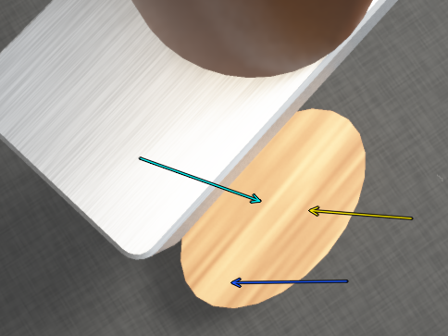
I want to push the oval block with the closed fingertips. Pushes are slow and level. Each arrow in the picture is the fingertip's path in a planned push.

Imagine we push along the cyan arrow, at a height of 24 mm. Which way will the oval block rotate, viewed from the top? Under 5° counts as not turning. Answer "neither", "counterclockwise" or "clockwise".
neither
